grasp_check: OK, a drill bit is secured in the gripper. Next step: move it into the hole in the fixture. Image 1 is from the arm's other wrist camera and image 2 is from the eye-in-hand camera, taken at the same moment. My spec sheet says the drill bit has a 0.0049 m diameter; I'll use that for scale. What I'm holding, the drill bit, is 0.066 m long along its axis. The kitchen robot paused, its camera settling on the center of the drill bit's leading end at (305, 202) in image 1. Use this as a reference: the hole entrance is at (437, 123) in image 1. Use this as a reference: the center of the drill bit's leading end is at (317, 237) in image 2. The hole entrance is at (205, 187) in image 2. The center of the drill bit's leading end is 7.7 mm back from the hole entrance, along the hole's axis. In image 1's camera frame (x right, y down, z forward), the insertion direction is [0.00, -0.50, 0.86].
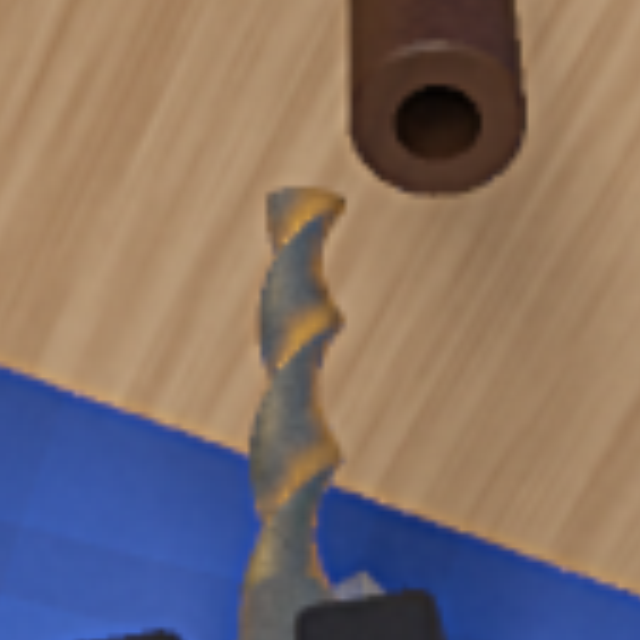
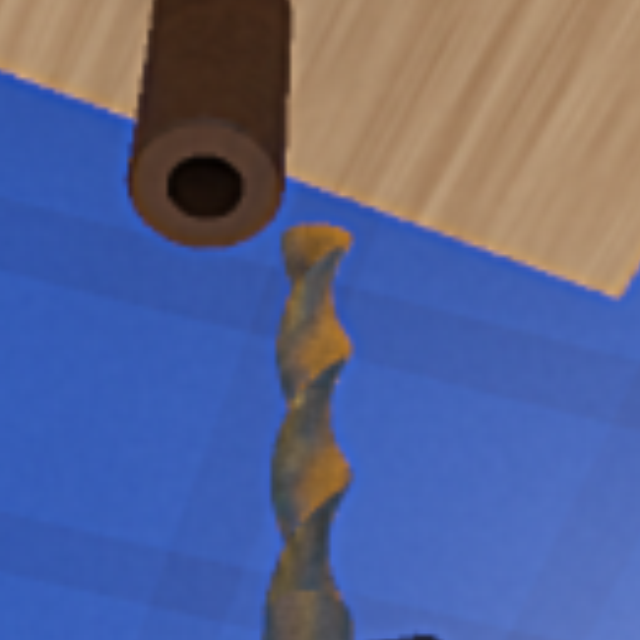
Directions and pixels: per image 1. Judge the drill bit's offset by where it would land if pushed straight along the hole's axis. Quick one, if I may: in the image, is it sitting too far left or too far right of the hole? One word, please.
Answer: left
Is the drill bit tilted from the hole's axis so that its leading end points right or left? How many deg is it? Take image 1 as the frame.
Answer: 0 deg
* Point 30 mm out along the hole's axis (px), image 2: (178, 463)
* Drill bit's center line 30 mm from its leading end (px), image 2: (310, 537)
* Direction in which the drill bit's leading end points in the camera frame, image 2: [-0.01, -0.56, 0.83]
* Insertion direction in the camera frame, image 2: [-0.01, -0.57, 0.82]
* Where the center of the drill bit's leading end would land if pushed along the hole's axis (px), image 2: (318, 175)
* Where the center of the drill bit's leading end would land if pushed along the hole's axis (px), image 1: (308, 137)
